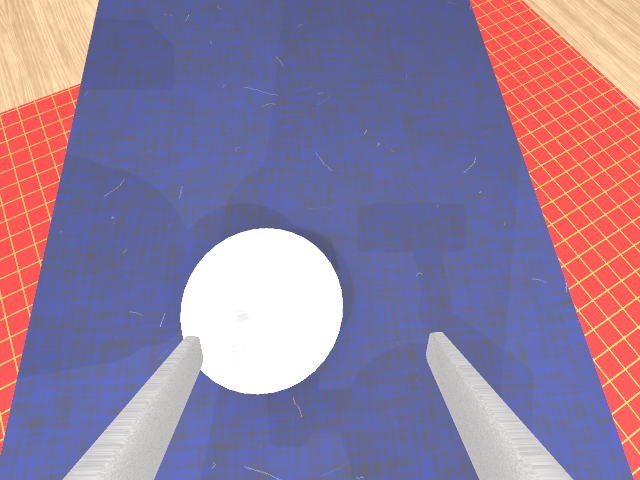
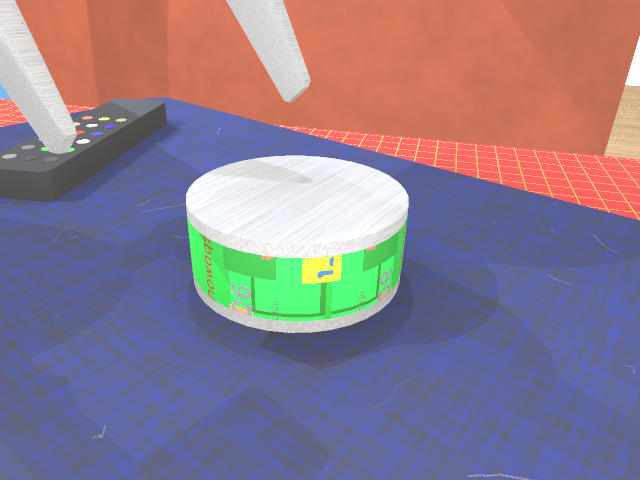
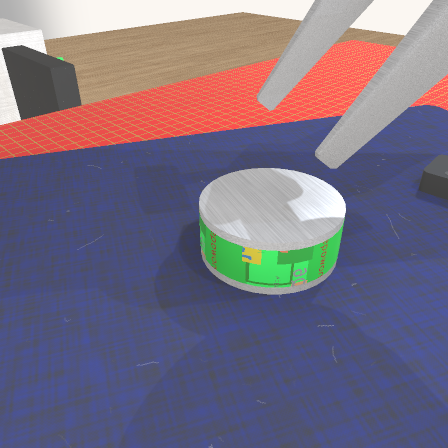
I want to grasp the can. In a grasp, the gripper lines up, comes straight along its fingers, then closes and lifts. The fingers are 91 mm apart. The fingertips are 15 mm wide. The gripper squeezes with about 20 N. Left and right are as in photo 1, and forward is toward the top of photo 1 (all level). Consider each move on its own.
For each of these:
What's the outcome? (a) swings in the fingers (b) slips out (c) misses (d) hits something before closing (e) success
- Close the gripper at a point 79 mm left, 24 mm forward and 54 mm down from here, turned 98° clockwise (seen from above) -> c
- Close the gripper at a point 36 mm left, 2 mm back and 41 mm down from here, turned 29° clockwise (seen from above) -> e
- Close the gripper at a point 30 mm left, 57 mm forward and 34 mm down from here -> b
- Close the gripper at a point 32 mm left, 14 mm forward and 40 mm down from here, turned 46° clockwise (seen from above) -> e
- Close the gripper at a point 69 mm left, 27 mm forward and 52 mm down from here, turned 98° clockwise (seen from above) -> b
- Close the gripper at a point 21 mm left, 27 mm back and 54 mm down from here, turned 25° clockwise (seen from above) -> d
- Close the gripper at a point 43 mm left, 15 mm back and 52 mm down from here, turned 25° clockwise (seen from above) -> b
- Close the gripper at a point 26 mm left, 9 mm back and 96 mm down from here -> d
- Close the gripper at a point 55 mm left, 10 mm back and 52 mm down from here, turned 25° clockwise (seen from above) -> b
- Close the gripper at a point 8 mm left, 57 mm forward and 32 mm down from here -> d
